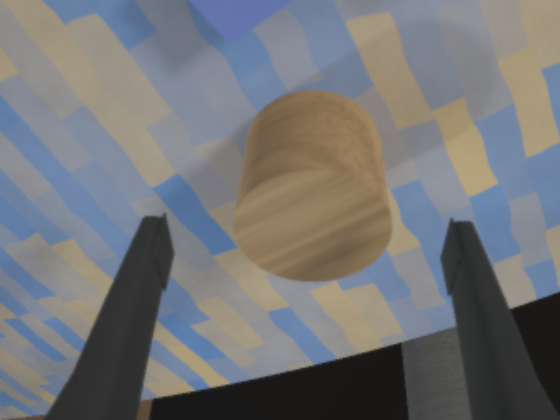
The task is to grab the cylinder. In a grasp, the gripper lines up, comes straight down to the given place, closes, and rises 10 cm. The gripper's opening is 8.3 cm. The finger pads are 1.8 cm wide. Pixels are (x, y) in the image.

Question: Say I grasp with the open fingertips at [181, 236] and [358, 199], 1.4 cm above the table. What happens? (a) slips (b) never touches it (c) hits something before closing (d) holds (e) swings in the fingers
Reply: c
